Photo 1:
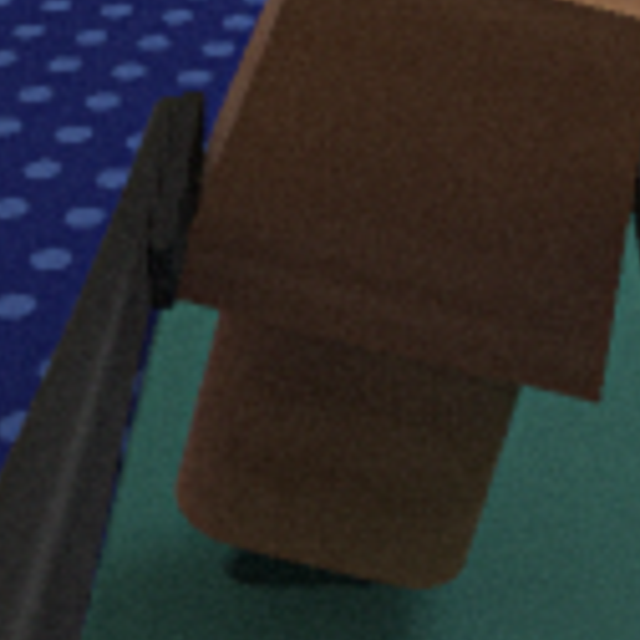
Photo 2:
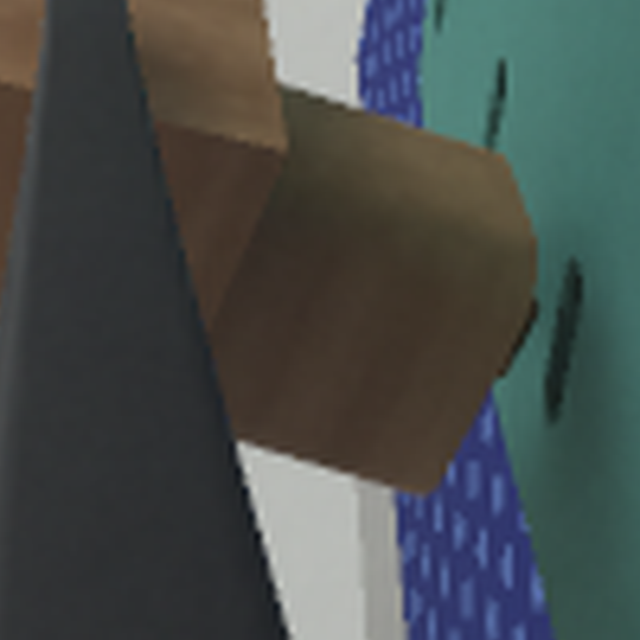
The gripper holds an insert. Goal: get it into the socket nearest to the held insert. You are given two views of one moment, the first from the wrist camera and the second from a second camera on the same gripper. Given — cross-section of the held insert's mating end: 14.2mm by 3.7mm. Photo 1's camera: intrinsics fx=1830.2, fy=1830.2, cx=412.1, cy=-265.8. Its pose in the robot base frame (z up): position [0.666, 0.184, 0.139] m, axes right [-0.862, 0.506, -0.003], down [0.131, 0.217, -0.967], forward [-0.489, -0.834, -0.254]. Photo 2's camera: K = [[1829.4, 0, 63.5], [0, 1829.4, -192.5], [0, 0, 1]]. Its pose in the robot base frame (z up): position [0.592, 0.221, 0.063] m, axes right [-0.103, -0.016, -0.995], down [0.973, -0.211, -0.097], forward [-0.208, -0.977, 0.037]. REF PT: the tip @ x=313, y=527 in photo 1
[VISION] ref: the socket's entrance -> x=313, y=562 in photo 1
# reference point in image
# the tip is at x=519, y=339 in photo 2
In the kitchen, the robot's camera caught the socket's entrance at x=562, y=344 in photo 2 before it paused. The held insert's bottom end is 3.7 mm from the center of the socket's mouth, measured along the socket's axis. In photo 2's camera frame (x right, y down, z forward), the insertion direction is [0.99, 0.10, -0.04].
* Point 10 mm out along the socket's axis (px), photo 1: x=311, y=470
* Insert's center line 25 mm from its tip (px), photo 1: x=377, y=305
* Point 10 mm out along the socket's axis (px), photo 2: x=448, y=332
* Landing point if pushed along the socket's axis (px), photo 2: x=562, y=343
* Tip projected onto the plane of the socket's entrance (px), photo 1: x=313, y=561

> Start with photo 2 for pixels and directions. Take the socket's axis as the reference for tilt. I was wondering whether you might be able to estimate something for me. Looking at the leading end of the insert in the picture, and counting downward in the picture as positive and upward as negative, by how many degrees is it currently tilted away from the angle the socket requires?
+10°

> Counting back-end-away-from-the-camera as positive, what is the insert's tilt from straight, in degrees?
-10 degrees

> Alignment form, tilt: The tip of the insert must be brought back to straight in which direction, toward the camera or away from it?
The tip must be brought back 10° toward the camera.

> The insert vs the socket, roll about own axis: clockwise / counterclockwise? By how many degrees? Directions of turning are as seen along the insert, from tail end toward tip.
2 deg clockwise

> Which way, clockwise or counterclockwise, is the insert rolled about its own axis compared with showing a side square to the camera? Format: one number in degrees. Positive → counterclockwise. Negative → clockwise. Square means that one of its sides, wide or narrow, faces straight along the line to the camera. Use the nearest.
-32

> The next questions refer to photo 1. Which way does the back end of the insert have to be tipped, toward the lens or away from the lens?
Away from the lens
